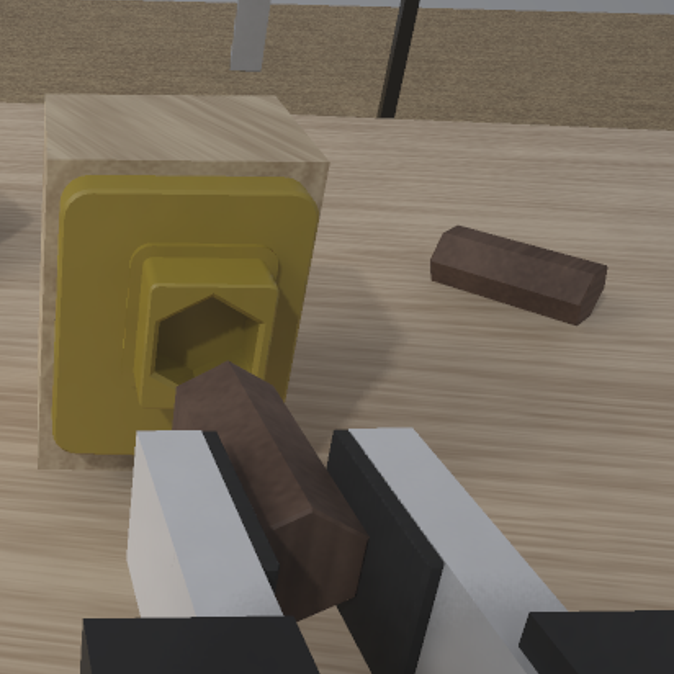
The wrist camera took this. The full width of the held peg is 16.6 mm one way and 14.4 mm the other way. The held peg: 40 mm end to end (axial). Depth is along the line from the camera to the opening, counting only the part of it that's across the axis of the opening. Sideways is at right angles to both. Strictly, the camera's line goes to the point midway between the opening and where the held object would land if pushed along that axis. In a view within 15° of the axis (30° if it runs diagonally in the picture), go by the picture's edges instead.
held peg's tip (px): (221, 409)
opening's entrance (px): (206, 350)
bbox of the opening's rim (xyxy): [155, 302, 259, 396]
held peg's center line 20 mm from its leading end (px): (256, 480)
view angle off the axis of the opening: 30 degrees
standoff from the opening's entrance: 15.8 mm
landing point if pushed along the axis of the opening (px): (205, 359)
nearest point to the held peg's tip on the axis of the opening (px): (222, 400)
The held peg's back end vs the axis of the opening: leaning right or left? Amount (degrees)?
5 degrees right
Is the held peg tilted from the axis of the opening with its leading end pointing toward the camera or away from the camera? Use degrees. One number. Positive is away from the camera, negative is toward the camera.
3
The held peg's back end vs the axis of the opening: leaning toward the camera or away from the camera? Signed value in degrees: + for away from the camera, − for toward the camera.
-3
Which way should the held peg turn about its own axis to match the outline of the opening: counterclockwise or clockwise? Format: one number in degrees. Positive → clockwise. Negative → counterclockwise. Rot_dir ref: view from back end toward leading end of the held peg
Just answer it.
0
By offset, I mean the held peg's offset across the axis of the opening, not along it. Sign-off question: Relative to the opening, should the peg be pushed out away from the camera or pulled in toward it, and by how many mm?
In toward the camera, 1.5 mm
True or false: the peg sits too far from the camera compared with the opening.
True
